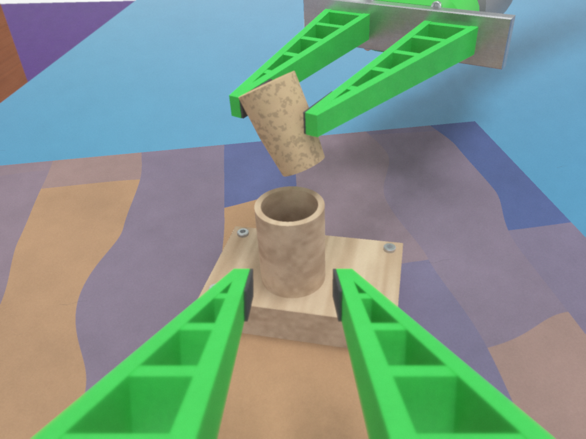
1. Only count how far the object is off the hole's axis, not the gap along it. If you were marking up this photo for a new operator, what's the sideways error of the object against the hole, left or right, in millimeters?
Right, 6 mm

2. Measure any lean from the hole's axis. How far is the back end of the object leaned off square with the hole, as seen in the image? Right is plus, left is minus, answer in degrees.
-22°

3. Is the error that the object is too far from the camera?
Yes

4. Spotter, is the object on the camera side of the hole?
No

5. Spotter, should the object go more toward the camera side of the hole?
Yes

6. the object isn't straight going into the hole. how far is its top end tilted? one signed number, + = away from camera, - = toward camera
+18°
